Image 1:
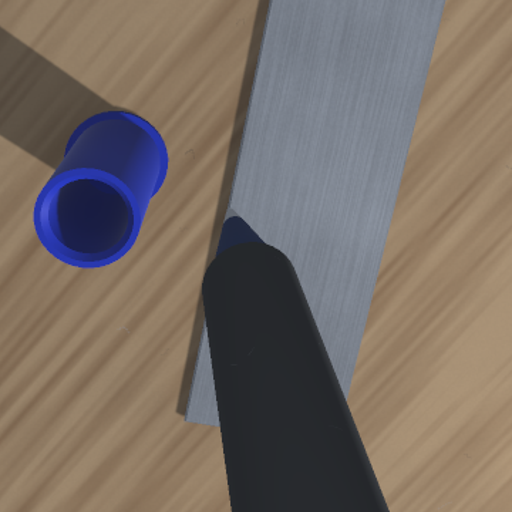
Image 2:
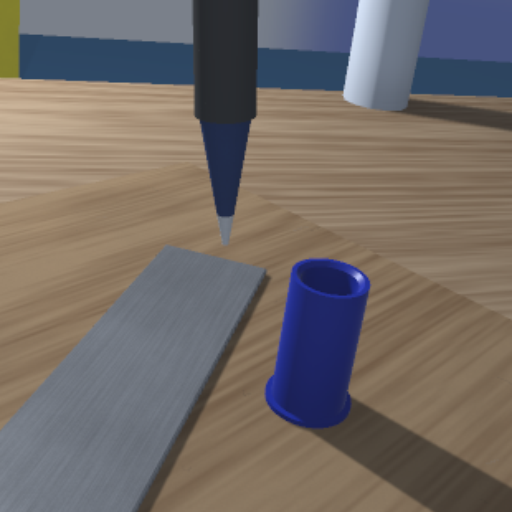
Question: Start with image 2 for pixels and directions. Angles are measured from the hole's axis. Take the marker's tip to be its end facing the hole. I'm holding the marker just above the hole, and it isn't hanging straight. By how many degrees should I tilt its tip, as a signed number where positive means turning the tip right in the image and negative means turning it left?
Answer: -7°
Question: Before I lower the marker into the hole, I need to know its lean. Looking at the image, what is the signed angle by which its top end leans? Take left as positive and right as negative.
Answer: 7°
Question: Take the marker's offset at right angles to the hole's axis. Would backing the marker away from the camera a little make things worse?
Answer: No
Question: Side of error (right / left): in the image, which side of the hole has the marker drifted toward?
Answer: Left
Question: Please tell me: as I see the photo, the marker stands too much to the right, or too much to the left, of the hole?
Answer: Too much to the left
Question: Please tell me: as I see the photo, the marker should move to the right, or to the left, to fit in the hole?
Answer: To the right
